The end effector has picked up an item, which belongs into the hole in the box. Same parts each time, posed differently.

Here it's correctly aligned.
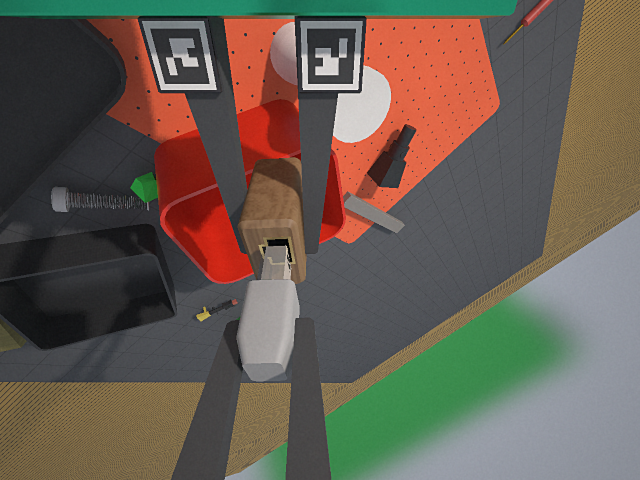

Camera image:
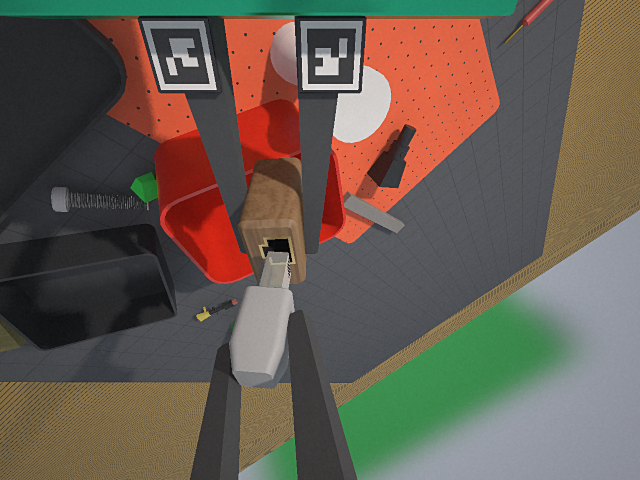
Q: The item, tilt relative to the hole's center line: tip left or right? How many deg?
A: Right, 5°
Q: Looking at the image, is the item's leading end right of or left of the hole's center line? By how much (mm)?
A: Right, 0.5 mm
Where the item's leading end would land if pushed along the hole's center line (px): [281, 254]
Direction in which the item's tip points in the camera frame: [0.07, -0.73, 0.68]

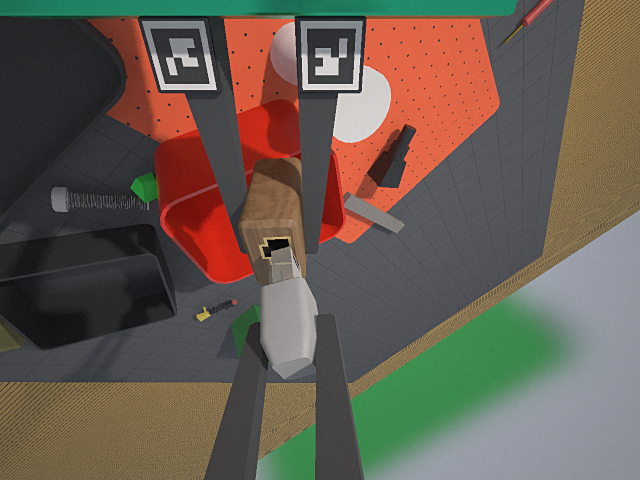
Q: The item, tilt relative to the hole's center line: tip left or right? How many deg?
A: Left, 8°
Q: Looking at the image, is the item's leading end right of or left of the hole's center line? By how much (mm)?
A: Right, 2.4 mm
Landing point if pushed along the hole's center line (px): [286, 255]
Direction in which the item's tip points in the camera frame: [-0.15, -0.71, 0.69]

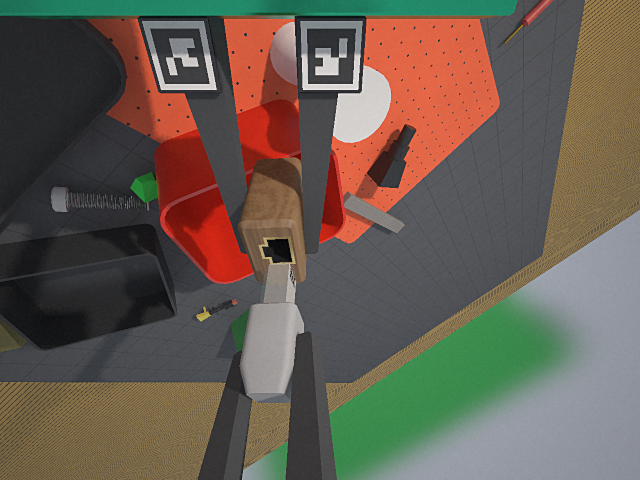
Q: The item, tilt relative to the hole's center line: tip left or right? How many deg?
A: 0°
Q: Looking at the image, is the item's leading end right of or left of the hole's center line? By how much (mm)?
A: Right, 1.8 mm
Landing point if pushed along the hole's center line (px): [284, 257]
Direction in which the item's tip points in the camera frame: [0.01, -0.77, 0.63]

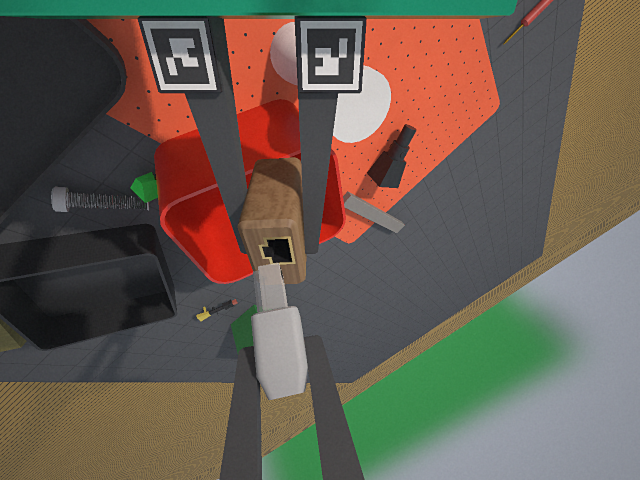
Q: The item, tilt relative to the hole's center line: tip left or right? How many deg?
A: Left, 14°
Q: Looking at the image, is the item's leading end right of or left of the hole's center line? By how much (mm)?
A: Left, 2.2 mm
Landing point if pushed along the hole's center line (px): [273, 255]
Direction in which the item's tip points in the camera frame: [-0.20, -0.88, 0.42]

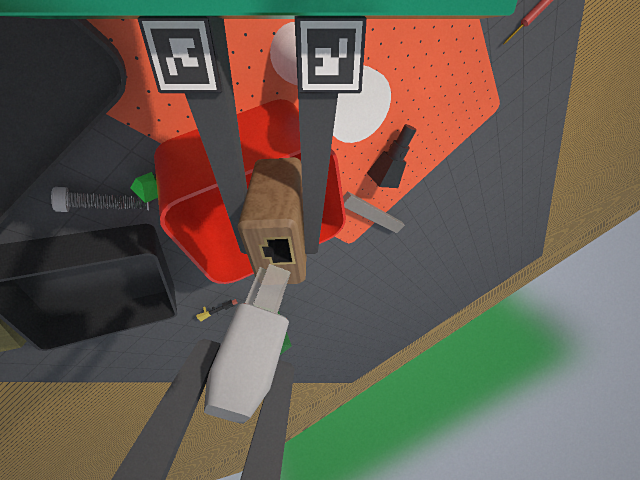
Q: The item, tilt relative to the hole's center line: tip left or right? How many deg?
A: Right, 11°
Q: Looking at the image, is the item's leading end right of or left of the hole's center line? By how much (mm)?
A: Left, 0.5 mm
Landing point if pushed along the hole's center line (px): [279, 245]
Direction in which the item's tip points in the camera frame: [0.18, -0.72, 0.67]

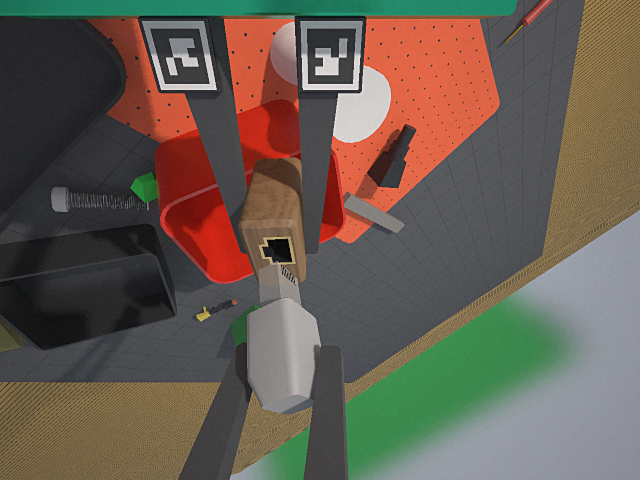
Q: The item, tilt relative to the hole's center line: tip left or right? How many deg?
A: Left, 10°
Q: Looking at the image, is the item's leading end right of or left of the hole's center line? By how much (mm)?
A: Right, 0.4 mm
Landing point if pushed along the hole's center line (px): [281, 248]
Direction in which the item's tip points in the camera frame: [-0.18, -0.71, 0.69]
